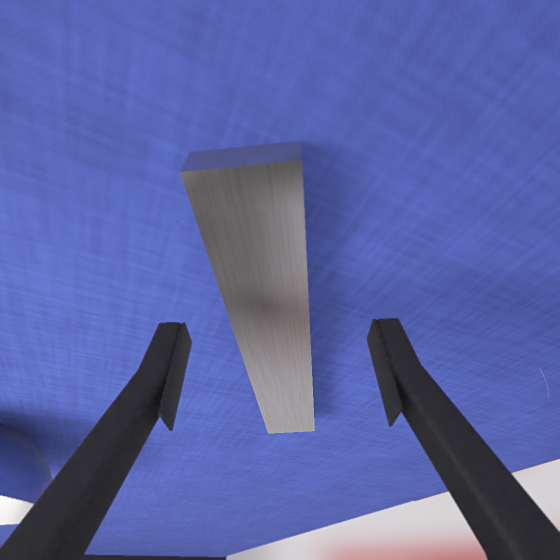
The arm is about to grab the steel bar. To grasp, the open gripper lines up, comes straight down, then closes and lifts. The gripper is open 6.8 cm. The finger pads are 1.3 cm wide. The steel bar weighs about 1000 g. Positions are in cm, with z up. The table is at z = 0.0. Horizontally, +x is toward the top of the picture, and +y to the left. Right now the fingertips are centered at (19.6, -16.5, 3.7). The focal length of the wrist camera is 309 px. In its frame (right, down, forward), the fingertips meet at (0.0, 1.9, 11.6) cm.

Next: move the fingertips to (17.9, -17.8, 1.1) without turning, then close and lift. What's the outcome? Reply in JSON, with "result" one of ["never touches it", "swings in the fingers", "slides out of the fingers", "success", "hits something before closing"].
{"result": "hits something before closing"}

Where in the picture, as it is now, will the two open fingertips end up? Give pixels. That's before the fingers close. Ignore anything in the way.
(235, 306) and (378, 304)

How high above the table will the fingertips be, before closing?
1.1 cm
